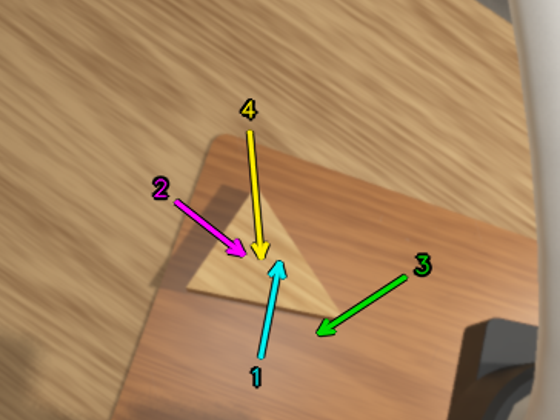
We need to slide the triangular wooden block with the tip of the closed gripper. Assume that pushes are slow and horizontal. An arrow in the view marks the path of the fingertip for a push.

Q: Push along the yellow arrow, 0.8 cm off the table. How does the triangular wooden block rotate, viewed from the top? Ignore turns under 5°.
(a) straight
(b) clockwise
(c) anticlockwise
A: a
